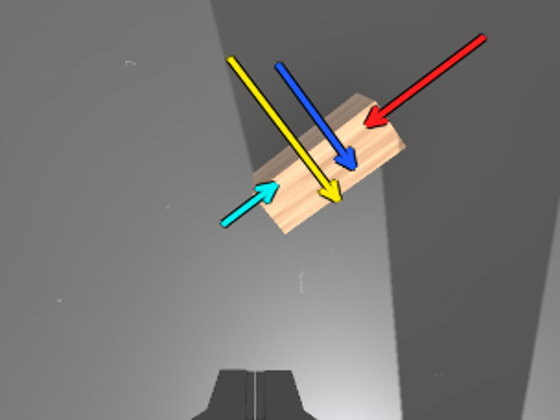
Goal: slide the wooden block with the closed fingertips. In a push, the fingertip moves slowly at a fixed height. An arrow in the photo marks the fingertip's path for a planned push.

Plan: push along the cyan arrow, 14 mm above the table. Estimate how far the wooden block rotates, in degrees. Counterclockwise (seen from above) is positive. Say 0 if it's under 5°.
0
